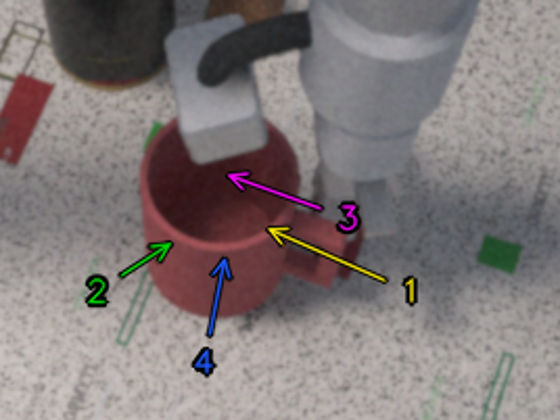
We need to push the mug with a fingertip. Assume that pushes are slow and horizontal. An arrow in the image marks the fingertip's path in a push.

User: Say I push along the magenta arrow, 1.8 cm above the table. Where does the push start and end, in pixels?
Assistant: From (320, 208) to (229, 175)

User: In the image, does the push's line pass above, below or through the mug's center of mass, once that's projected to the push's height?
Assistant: Above it

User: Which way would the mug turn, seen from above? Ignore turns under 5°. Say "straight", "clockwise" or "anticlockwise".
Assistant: anticlockwise
